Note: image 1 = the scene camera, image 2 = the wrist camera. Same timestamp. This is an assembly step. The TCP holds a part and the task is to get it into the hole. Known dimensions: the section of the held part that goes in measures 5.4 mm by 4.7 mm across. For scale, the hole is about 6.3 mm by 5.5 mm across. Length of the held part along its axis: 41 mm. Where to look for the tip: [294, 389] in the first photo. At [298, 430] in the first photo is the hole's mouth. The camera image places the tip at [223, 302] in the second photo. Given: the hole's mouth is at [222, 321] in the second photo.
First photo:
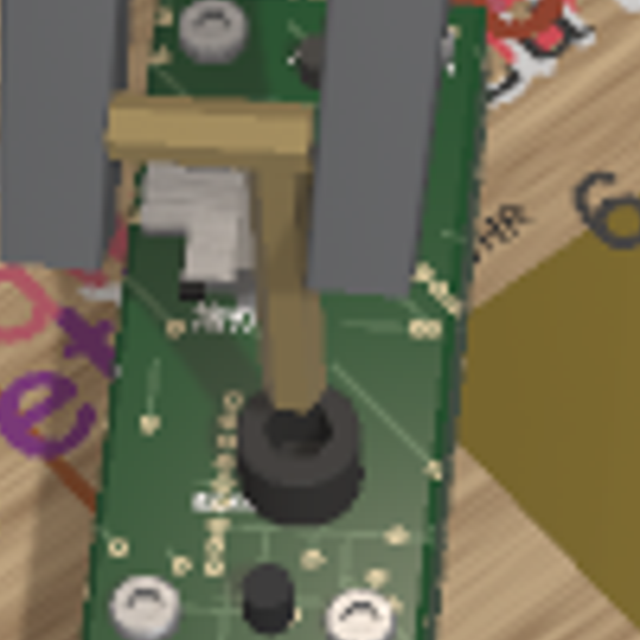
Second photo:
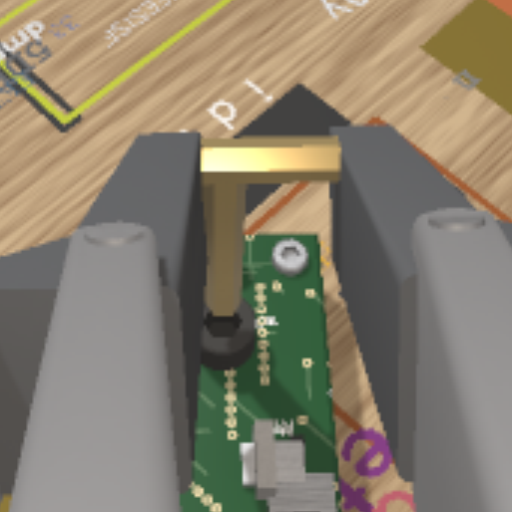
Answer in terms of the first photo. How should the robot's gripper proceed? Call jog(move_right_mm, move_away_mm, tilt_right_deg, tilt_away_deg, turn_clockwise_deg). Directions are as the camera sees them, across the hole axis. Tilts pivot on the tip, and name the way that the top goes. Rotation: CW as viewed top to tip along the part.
jog(0.1, 0.0, 0, 0, 0)
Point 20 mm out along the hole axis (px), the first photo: [289, 304]
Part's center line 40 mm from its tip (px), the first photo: [277, 127]
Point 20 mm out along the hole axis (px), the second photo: [223, 261]
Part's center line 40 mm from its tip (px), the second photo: [224, 154]
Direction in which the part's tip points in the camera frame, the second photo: [-0.05, 0.57, 0.82]
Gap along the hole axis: 6.7 mm
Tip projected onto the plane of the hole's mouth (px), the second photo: [222, 321]
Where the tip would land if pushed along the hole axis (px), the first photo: [297, 430]

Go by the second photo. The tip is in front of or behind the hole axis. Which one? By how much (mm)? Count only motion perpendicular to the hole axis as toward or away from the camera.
Behind, 0.1 mm
